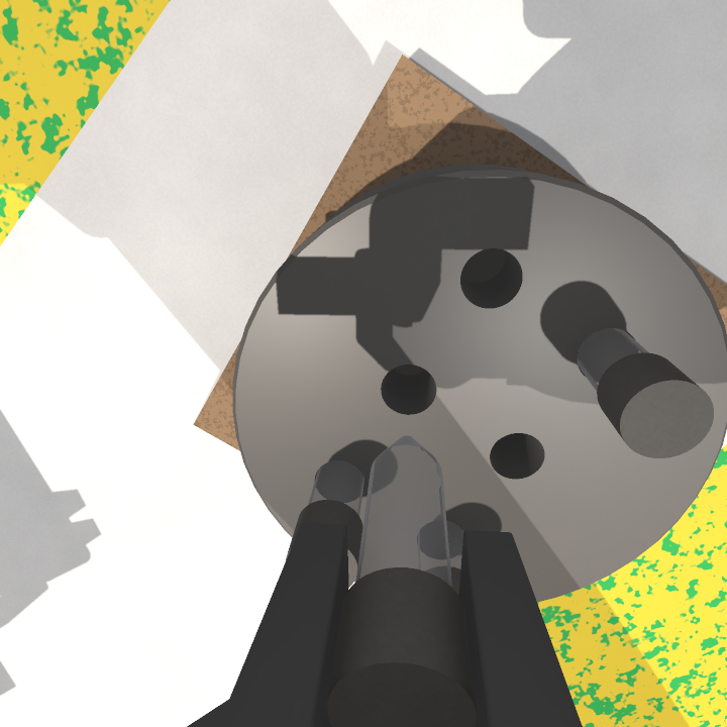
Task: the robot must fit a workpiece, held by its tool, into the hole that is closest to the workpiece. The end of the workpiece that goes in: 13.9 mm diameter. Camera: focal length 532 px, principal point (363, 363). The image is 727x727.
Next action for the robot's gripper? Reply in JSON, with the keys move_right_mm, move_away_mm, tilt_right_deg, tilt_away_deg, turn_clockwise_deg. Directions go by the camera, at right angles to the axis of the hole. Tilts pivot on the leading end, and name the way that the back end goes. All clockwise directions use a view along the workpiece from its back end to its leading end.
{"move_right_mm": 0.2, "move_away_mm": 0.2, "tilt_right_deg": 0, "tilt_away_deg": 0, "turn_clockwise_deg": 0}
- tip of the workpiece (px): (406, 442)
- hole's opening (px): (408, 390)
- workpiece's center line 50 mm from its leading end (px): (402, 646)
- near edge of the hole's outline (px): (409, 364)
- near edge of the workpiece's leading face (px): (406, 435)
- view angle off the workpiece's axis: 31°
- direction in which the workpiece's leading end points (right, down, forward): [0.09, -0.38, 0.92]
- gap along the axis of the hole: 2.7 cm
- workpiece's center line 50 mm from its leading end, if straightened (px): (402, 646)
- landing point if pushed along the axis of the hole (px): (407, 389)
